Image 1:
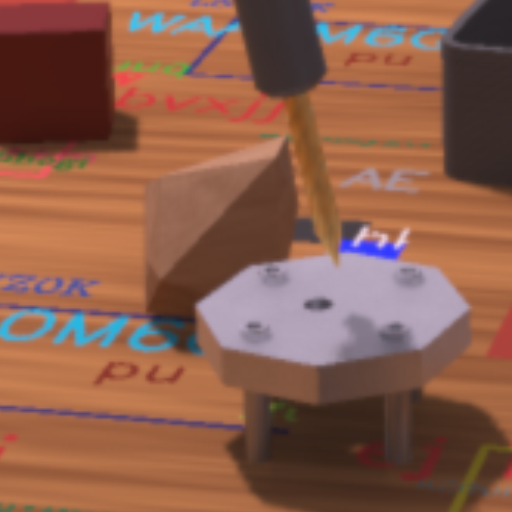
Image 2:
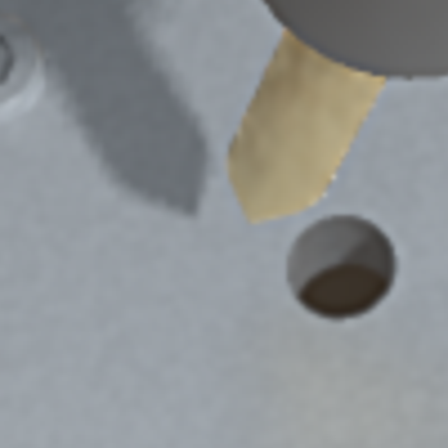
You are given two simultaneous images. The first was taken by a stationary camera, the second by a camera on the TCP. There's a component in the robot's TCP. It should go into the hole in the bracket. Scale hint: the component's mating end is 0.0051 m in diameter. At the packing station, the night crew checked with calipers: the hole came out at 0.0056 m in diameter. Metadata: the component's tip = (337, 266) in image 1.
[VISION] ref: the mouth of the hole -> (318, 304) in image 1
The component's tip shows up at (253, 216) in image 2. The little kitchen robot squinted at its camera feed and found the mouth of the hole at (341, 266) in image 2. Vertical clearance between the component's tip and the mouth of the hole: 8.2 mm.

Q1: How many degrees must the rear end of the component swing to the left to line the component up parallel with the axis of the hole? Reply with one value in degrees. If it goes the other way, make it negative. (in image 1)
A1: -12
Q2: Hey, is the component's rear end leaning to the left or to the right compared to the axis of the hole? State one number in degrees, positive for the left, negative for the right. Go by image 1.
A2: 12
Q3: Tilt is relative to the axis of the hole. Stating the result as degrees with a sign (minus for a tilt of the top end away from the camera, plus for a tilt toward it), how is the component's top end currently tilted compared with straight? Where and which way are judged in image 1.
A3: -4°
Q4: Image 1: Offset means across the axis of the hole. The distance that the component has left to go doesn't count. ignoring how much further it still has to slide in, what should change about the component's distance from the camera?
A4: make it farther
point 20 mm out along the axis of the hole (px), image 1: (315, 206)
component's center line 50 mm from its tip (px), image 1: (276, 17)
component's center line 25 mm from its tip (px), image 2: (347, 32)
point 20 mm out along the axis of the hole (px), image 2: (326, 128)
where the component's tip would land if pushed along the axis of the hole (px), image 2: (261, 269)
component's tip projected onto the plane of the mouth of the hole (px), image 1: (338, 305)
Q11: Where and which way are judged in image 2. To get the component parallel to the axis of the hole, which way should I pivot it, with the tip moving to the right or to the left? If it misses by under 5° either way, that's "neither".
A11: right
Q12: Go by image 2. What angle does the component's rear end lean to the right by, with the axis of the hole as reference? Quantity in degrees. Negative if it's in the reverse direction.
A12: 12
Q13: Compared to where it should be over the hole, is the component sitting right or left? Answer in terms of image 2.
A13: left
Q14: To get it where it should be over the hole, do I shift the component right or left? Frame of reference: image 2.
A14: right
